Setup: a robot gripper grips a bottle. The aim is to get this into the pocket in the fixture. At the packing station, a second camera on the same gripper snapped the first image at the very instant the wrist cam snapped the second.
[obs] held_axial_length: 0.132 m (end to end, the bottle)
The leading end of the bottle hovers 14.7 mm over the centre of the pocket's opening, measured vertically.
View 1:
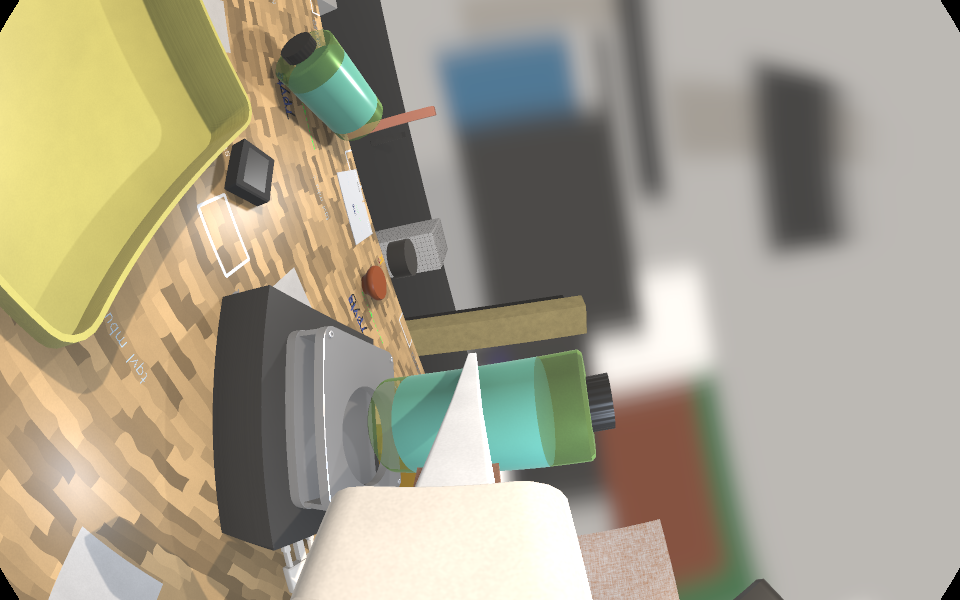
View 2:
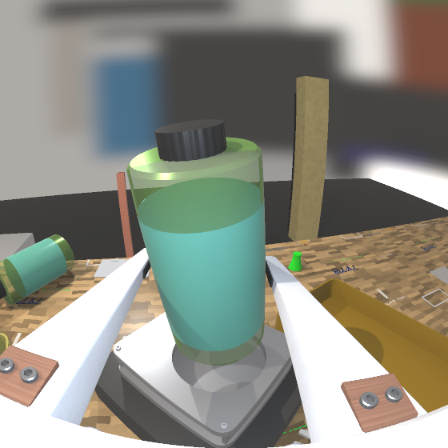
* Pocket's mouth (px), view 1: x=369, y=436
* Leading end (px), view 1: x=394, y=425
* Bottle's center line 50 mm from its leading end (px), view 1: x=466, y=420
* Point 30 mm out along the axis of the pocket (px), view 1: x=413, y=435
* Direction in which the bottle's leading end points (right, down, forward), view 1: [-0.94, 0.20, 0.28]
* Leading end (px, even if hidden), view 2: x=218, y=329
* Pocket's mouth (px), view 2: x=219, y=354
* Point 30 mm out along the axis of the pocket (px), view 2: x=219, y=323
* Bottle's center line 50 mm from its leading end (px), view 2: x=210, y=274
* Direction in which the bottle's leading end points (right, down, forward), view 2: [0.12, 0.89, 0.43]
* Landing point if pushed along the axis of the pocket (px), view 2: x=218, y=343
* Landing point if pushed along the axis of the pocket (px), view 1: x=374, y=425

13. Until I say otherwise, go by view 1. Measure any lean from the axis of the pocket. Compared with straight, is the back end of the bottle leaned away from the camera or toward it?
Toward the camera

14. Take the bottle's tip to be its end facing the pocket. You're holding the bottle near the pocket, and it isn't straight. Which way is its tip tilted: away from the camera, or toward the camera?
away

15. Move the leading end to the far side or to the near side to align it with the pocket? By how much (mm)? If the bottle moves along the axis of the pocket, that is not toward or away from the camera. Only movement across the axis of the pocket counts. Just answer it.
Near side, 7.9 mm

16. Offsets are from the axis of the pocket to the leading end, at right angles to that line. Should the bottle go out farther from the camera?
No

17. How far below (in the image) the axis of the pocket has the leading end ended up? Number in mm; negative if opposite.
-6.7

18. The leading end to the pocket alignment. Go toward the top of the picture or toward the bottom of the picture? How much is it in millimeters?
Down, 6.7 mm

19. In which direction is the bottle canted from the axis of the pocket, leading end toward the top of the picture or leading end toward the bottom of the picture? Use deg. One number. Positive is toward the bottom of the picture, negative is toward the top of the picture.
0

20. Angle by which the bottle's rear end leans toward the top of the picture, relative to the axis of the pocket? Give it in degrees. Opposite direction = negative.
0
